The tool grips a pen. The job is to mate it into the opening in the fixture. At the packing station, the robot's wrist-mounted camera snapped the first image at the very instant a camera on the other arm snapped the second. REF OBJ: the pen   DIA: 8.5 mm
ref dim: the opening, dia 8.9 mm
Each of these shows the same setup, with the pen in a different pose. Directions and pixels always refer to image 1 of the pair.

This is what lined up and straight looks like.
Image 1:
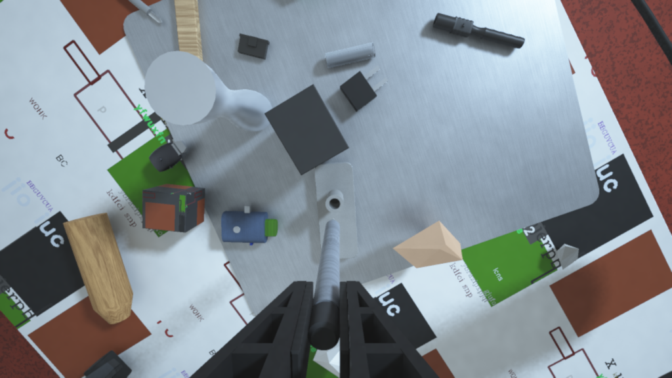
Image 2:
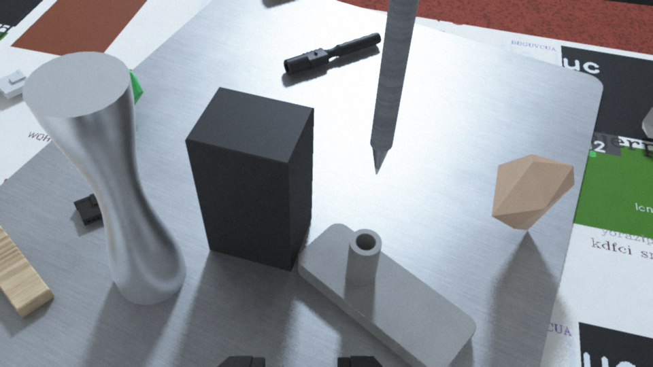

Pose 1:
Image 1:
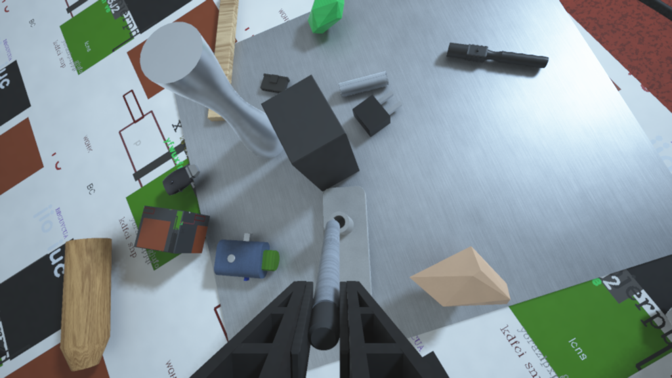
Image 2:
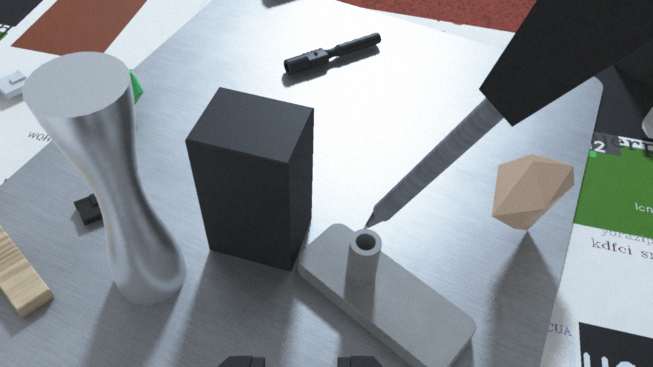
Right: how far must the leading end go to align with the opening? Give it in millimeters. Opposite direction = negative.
1.7
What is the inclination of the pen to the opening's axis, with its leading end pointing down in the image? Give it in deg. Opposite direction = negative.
-21
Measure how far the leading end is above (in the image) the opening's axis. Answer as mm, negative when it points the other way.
0.9
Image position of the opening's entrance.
[338, 222]
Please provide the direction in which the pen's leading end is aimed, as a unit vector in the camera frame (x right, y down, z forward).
[0.00, -0.16, 0.99]

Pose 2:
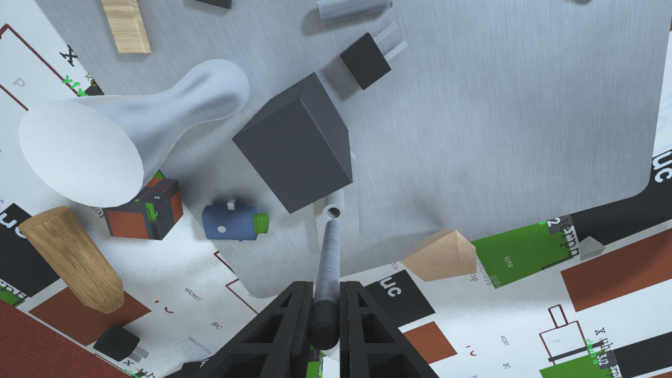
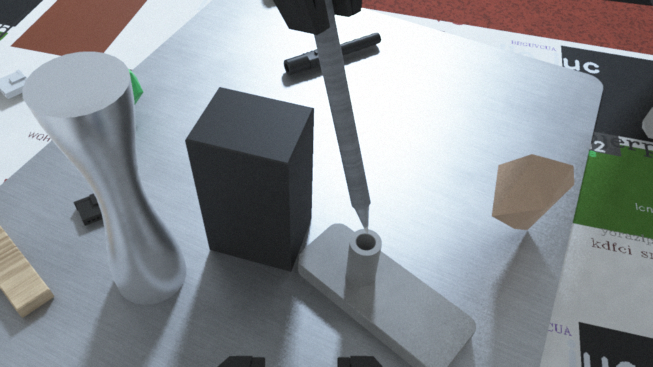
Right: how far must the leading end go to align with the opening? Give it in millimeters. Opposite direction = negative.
0.0
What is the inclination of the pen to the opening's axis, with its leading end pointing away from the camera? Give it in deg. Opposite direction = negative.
19
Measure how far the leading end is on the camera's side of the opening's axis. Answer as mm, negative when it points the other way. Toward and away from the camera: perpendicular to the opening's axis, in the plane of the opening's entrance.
0.1
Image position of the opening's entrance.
[333, 213]
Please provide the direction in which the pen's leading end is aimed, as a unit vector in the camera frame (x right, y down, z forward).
[0.00, -0.16, 0.99]

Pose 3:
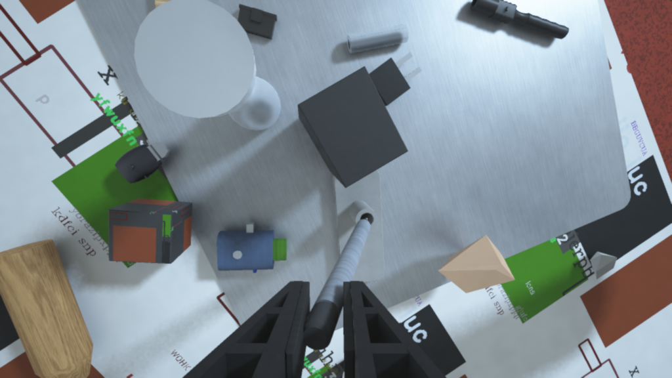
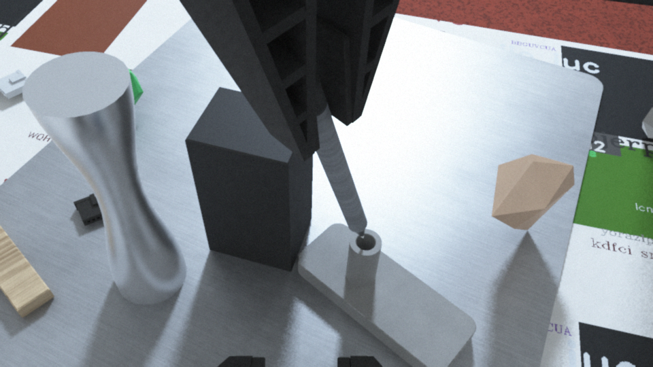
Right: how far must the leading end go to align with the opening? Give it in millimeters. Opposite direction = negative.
0.7
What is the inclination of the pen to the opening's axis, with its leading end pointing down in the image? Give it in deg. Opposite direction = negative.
-1
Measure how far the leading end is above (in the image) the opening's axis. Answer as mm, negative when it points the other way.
1.4
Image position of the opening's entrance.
[366, 219]
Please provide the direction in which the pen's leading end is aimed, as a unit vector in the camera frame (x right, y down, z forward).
[0.20, -0.17, 0.96]

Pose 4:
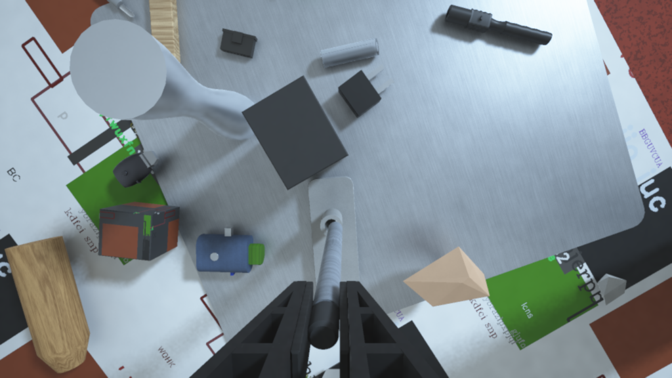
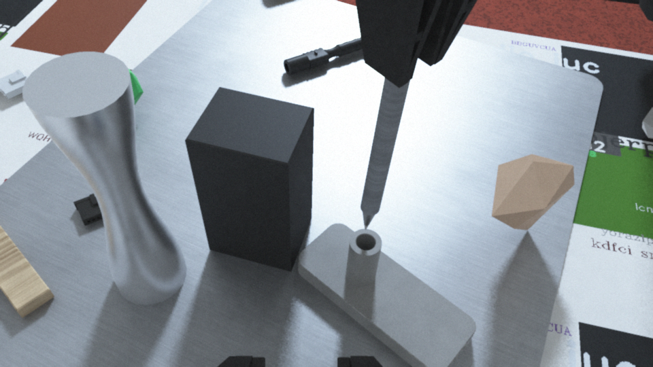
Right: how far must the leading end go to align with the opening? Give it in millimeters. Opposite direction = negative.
-3.4
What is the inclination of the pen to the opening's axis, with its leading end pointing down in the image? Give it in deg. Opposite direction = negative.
-3
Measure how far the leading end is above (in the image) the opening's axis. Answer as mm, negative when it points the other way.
3.7
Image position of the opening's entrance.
[331, 225]
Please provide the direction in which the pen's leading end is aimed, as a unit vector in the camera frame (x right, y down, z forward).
[0.02, -0.15, 0.99]
